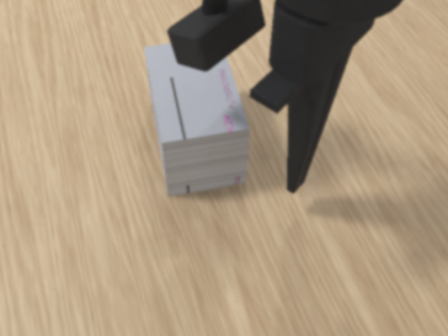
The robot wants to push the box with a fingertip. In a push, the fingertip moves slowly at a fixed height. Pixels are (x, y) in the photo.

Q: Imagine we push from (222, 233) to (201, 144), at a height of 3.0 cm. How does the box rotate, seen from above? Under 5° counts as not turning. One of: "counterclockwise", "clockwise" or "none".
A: none
